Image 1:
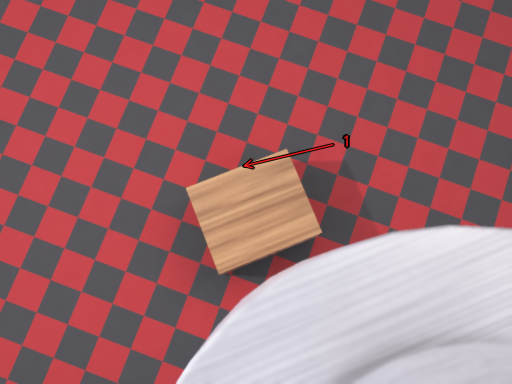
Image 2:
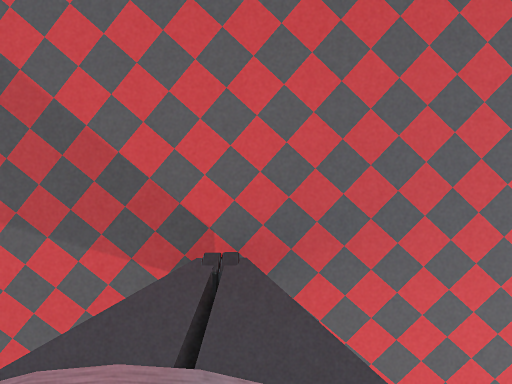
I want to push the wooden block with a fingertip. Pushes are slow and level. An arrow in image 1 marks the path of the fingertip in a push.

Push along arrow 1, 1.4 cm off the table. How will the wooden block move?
It slides, and turns counterclockwise by about 35° (seen from above).
